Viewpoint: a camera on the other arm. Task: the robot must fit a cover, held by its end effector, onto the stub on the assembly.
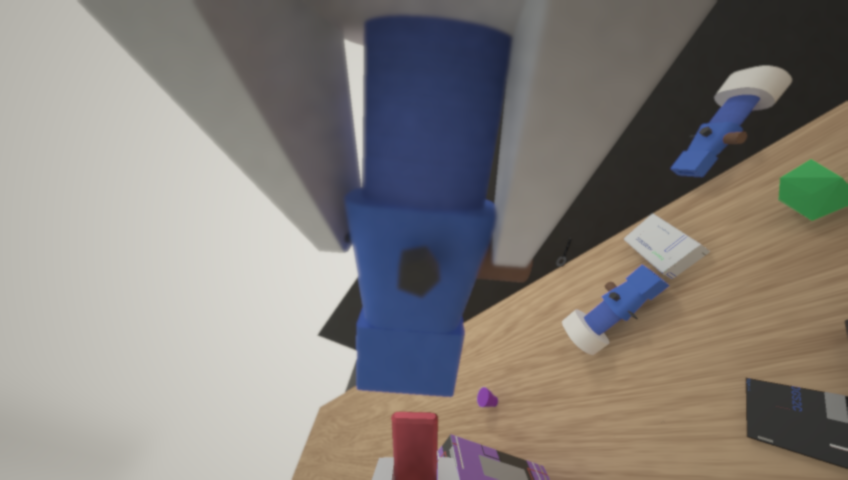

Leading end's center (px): (406,373)
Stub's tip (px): (414,415)
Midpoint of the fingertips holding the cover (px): (422,241)
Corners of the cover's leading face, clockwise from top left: (366,351), (449,357), (453,398), (355,391)
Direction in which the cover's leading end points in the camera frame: [-0.09, 0.92, 0.37]
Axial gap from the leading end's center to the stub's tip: 20.4 mm
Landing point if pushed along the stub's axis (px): (408,434)
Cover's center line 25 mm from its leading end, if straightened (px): (404,278)
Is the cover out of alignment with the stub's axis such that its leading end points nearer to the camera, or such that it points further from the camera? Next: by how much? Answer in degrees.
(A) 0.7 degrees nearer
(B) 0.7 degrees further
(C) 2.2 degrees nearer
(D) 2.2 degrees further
D
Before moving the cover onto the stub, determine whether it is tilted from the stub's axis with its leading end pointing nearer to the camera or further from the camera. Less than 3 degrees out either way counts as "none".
none
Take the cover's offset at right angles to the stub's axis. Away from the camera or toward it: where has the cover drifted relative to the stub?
Toward it
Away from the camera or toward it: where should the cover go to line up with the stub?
Away from it
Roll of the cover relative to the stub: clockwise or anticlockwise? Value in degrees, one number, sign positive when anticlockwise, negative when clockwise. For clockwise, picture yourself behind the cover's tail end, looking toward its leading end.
+1.3
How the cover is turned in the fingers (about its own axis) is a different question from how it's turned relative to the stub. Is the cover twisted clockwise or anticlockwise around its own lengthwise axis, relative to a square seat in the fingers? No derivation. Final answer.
Anticlockwise
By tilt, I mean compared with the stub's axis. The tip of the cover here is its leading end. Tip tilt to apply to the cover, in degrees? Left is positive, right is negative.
-5.2°
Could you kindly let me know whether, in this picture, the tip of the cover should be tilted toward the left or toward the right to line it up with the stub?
The tip should be tilted toward the right.
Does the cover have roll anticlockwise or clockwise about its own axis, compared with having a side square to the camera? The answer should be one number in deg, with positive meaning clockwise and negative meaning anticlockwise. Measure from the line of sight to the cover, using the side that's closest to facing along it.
-0.8
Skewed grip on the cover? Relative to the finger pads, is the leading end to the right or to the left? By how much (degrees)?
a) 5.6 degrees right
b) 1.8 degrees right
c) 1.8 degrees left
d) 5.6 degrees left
d
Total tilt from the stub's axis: 5.7 degrees
